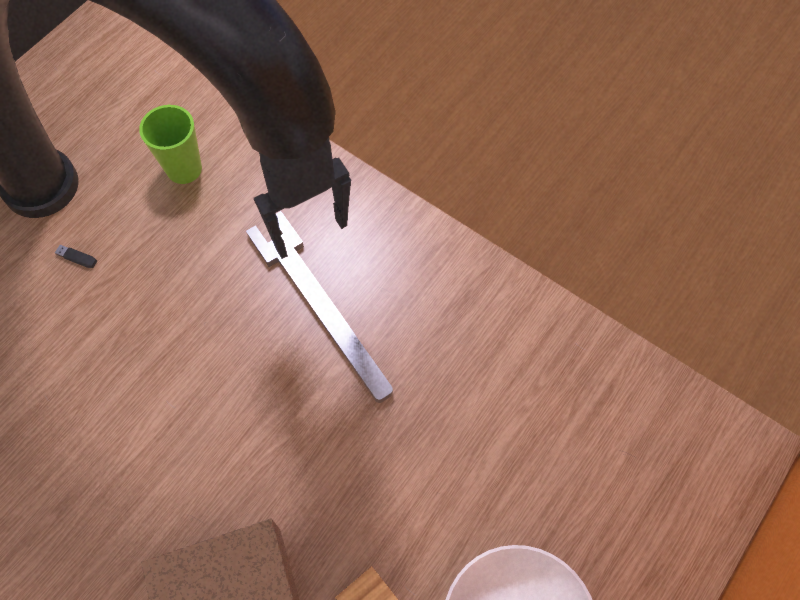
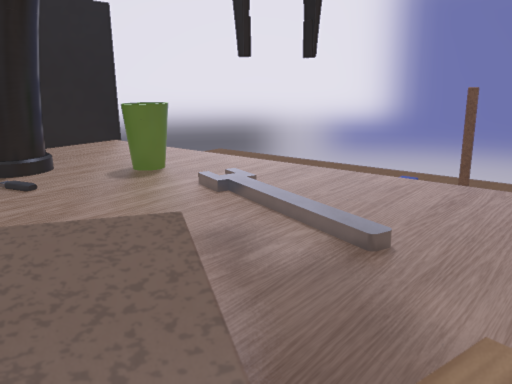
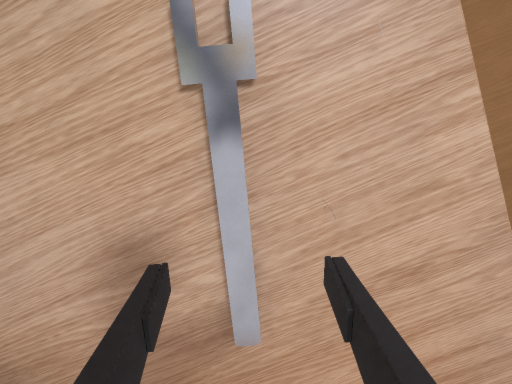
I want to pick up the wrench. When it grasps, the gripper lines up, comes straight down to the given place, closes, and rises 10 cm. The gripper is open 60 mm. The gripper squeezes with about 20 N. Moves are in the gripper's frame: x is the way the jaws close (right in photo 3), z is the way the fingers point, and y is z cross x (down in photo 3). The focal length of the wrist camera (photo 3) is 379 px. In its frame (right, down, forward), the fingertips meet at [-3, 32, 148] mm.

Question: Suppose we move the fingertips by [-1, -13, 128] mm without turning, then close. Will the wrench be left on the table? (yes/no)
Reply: no

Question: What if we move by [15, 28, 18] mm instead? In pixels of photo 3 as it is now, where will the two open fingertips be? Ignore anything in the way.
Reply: [215, 305] and [345, 299]

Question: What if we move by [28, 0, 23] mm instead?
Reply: [241, 245] and [374, 240]

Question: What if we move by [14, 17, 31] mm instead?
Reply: [212, 269] and [336, 264]
